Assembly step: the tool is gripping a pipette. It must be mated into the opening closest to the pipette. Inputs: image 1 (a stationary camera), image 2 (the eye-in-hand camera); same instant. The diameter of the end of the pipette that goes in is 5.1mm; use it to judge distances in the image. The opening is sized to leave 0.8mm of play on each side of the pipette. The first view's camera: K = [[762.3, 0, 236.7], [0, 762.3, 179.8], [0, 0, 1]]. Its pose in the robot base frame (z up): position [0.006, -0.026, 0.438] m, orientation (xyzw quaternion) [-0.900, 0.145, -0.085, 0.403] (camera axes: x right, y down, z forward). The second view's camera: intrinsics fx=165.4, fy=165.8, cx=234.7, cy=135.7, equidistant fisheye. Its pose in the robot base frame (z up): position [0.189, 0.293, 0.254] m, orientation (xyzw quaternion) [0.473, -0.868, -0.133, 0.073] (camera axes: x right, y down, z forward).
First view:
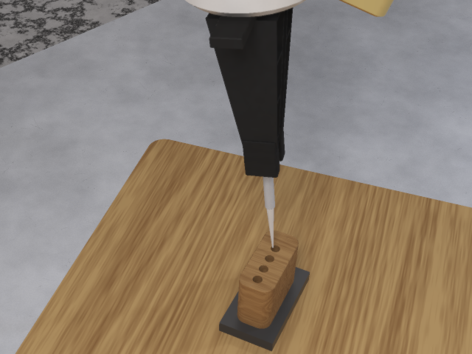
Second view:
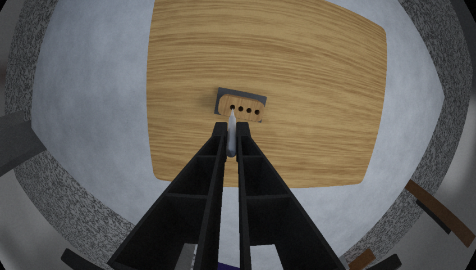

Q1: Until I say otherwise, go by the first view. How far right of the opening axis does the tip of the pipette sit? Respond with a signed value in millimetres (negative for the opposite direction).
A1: -2
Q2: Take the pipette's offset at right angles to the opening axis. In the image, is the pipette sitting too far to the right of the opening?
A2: No
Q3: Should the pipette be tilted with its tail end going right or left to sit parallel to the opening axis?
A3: Right
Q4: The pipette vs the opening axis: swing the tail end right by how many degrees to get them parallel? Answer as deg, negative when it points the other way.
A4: 7
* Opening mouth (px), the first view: [275, 248]
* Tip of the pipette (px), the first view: [272, 247]
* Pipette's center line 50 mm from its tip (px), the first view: [269, 193]
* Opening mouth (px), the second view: [232, 107]
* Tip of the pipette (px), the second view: [232, 109]
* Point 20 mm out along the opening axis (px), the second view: [232, 109]
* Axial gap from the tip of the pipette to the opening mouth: 1 mm
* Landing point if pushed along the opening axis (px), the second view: [232, 108]
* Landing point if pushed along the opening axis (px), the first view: [272, 248]
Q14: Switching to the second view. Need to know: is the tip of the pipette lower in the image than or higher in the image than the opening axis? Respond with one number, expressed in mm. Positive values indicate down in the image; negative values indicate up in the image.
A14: 2
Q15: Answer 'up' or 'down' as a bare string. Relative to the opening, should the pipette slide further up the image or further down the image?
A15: up
